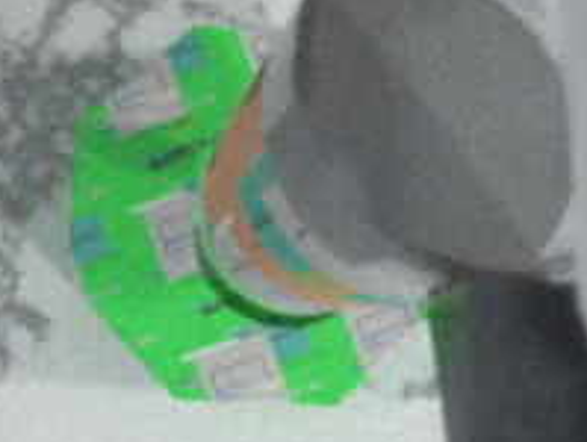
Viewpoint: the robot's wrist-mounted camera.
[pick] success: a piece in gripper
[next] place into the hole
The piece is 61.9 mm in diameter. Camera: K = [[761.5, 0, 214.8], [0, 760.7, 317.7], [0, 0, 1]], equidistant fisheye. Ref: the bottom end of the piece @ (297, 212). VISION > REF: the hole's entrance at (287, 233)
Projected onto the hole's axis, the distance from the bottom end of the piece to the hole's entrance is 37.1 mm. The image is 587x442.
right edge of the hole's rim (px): (379, 235)
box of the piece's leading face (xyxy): [202, 120, 387, 308]
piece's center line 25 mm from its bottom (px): (320, 197)
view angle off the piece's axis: 17°
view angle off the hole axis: 12°
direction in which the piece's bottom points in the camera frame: [-0.14, 0.03, 0.99]
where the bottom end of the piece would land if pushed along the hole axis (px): (281, 230)
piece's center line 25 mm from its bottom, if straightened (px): (311, 196)
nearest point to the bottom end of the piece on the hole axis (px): (305, 216)
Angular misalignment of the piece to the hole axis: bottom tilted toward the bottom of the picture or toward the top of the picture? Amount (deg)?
0°
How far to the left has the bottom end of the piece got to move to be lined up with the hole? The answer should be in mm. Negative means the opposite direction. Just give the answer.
-2.3
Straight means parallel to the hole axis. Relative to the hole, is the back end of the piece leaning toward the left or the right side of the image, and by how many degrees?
Toward the right side, 5 degrees
